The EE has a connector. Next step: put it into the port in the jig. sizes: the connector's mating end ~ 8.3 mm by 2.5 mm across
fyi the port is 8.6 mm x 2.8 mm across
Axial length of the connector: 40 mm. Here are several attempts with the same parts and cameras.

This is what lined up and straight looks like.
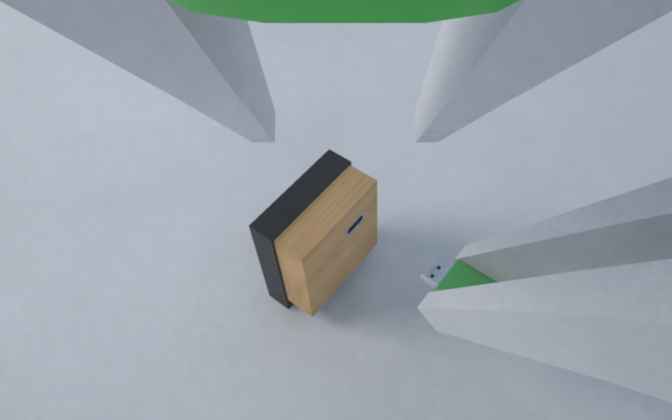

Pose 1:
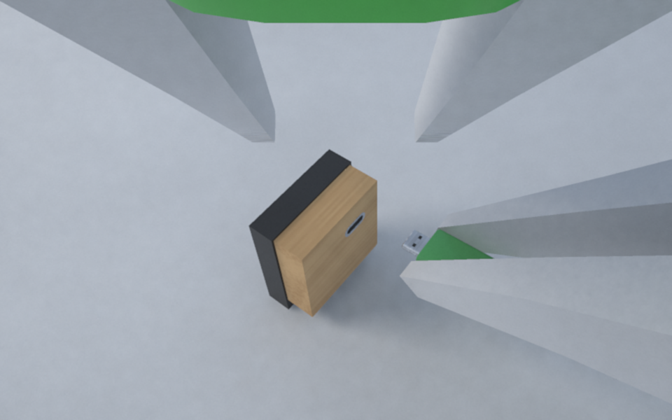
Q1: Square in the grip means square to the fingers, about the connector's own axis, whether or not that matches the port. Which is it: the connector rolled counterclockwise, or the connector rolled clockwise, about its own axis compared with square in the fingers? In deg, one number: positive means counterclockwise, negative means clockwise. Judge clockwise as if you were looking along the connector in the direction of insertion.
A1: -5.8
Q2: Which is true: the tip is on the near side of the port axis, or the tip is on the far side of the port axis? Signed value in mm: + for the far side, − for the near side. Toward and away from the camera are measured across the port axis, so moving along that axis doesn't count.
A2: 4.8
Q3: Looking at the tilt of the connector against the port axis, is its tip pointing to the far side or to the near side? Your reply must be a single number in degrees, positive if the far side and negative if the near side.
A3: -0.9
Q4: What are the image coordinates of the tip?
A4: (408, 238)
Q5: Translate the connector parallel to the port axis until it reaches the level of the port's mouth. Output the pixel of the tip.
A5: (367, 214)

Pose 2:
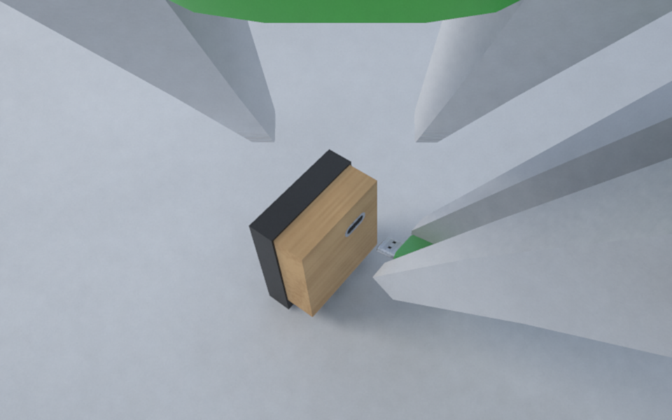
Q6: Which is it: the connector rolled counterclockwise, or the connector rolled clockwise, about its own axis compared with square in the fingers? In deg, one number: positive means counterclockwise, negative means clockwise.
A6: -24.9
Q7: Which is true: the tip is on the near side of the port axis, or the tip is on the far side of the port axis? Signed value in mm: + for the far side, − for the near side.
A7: 1.7
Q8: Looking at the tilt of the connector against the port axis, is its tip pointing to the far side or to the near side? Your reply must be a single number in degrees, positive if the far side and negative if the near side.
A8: -3.0
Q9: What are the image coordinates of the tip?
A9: (382, 243)
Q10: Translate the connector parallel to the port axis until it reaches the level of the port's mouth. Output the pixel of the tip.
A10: (355, 227)

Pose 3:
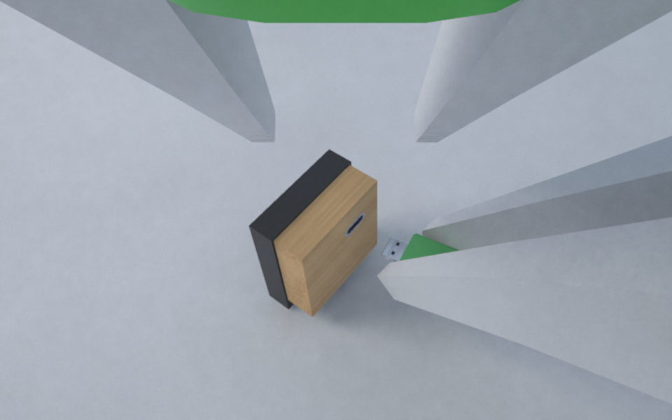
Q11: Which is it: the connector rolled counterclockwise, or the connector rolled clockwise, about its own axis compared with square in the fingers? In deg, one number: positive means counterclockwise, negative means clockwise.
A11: 5.1
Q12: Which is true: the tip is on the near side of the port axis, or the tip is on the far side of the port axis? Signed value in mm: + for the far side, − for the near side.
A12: 4.3
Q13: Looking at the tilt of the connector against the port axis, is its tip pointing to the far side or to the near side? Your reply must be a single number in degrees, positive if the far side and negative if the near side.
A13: -3.4
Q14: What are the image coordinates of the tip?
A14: (386, 246)
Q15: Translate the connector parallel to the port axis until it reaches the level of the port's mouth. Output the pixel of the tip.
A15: (357, 229)

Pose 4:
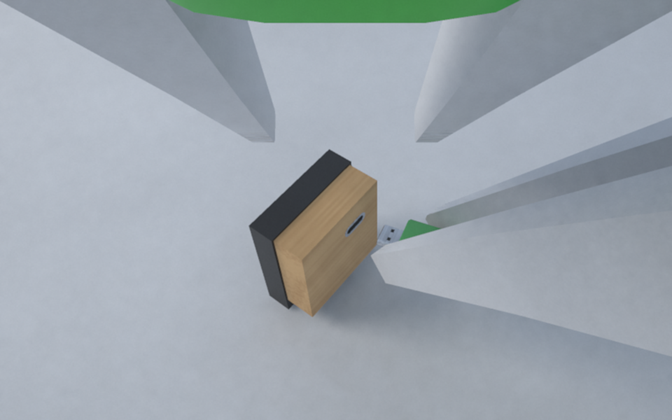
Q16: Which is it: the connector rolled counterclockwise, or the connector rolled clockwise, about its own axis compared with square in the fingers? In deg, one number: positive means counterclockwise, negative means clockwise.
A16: 0.5
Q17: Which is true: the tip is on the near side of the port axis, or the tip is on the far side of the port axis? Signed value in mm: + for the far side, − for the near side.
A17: -3.3
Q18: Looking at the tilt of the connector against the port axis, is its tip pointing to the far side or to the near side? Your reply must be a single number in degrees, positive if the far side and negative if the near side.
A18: -8.6
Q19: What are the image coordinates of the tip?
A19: (380, 234)
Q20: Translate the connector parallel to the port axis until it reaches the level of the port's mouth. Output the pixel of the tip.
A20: (354, 218)

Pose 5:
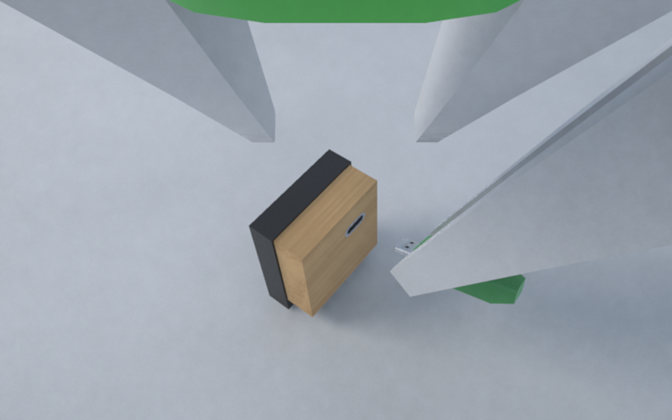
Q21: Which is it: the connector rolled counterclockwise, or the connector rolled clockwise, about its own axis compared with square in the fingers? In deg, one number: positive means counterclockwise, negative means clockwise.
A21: -17.5
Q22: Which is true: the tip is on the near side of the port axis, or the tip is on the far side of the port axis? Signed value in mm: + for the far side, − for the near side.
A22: 1.0
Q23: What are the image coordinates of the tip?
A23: (399, 244)
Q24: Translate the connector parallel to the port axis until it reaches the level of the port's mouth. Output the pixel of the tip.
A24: (359, 220)

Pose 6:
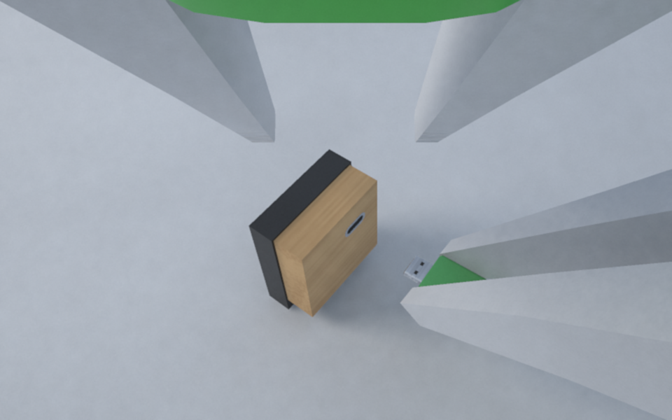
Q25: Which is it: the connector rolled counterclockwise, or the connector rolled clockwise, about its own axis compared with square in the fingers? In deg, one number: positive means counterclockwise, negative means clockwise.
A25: 0.0
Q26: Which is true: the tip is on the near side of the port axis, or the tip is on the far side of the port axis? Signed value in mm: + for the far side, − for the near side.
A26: 0.8
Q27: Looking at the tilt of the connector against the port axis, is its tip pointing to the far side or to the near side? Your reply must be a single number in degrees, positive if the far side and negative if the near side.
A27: -1.1
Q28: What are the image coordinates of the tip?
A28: (410, 264)
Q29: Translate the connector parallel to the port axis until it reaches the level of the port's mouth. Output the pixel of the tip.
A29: (353, 229)

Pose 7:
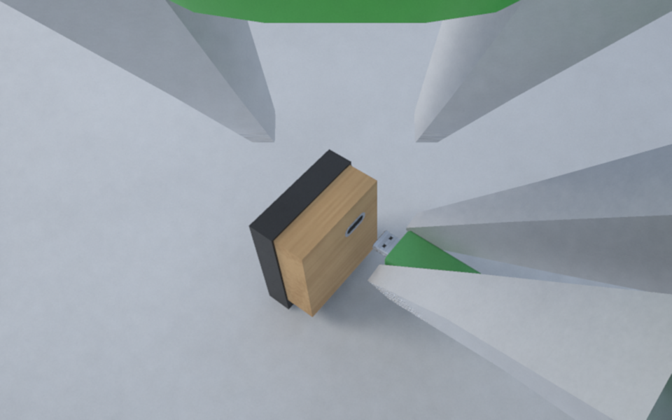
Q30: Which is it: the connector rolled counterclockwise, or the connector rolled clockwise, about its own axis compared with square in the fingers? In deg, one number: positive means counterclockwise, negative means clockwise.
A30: -12.7
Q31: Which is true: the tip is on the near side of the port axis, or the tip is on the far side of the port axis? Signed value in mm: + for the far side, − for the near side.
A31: 2.8
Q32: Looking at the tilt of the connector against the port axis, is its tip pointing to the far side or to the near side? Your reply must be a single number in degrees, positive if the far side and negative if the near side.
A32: -0.7
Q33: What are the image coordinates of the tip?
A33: (379, 238)
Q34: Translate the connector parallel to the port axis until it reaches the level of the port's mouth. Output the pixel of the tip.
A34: (358, 225)
